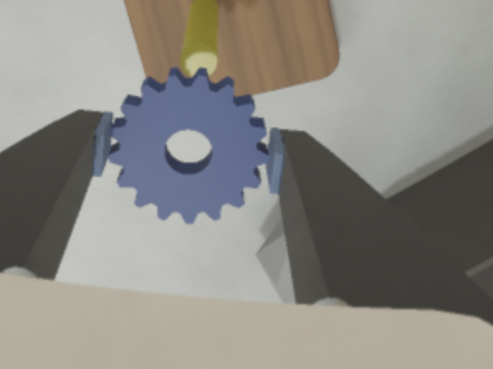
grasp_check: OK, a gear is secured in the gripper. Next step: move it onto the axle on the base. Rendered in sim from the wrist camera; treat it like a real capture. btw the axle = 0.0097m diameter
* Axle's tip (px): [198, 60]
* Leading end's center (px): [189, 141]
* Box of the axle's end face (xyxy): [180, 42, 217, 78]
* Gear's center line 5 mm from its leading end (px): [188, 149]
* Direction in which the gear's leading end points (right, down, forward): [0.03, -0.28, 0.96]
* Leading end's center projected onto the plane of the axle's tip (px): [193, 105]
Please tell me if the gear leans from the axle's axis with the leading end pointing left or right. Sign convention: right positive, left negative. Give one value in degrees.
0
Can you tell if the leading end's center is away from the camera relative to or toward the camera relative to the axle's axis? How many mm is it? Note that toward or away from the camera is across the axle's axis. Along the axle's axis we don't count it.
12.3 mm away
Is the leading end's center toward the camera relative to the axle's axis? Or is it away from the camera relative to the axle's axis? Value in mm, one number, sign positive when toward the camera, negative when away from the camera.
-12.3
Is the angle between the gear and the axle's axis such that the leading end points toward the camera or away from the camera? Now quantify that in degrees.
2° away
